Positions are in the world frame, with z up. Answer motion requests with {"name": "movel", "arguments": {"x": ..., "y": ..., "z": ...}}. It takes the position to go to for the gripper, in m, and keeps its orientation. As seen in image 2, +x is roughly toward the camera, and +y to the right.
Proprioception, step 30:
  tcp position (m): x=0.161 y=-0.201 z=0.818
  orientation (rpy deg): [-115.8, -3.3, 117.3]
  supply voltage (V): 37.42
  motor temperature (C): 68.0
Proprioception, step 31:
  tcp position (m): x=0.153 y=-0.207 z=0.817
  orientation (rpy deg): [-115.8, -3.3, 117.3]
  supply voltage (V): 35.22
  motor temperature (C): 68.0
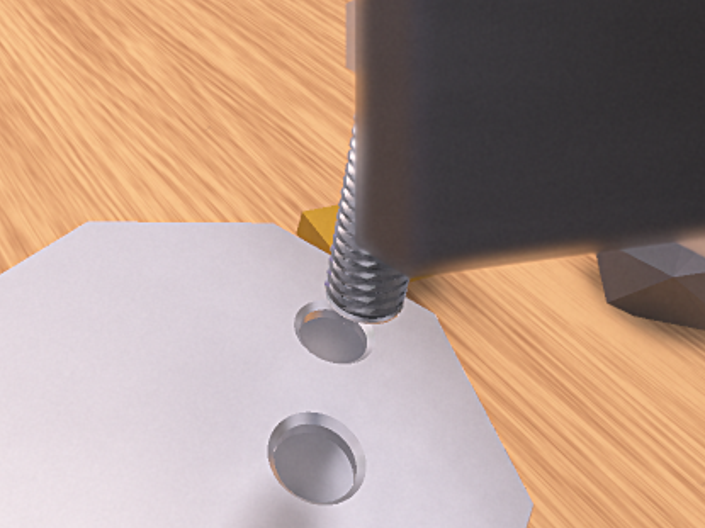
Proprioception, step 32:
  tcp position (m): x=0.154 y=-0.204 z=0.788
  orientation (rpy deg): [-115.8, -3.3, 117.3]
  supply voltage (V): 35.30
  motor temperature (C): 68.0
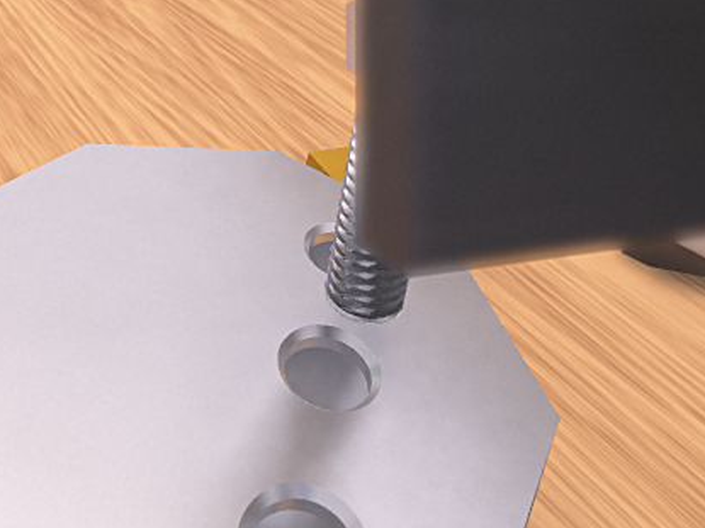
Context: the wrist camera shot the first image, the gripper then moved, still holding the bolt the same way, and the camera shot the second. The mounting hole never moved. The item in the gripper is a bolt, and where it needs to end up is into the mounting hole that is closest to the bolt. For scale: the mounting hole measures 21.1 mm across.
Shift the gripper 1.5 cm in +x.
{"name": "movel", "arguments": {"x": 0.169, "y": -0.204, "z": 0.788}}
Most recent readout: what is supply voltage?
35.30 V
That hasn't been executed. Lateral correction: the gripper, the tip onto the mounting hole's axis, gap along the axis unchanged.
{"name": "movel", "arguments": {"x": 0.166, "y": -0.208, "z": 0.788}}
